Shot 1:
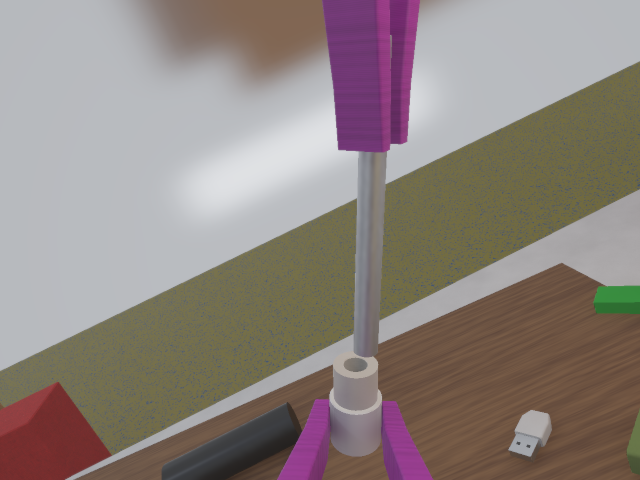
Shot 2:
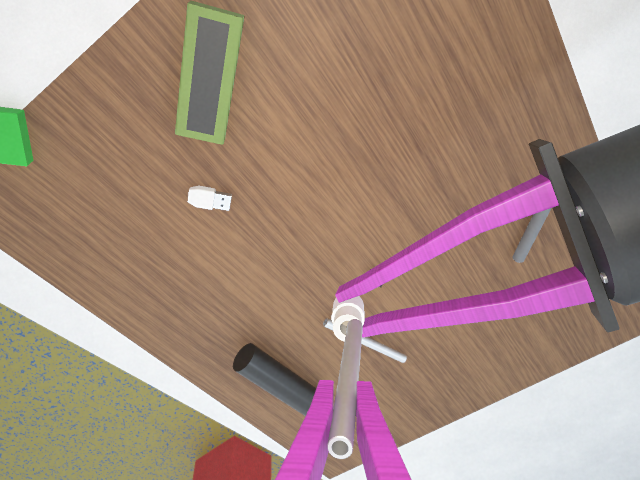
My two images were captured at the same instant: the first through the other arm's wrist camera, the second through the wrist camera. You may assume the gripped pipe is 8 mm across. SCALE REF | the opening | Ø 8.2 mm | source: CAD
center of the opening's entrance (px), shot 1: (355, 364)
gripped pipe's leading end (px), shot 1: (365, 350)
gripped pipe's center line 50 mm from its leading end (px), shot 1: (370, 199)
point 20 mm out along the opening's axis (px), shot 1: (355, 312)
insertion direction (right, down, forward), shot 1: [0.03, 0.94, 0.34]
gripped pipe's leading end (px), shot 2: (354, 326)
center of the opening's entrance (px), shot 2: (347, 328)
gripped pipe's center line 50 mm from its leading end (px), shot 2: (348, 376)
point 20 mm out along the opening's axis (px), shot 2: (346, 345)
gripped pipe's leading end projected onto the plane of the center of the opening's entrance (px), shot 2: (355, 319)
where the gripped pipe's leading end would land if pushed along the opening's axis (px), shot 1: (365, 374)
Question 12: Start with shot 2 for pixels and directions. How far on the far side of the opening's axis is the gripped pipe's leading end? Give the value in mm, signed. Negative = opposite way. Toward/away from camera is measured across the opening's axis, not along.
-5.4
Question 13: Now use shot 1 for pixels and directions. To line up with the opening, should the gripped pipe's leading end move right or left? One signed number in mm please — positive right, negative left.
-3.3
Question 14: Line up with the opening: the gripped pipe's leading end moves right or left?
left
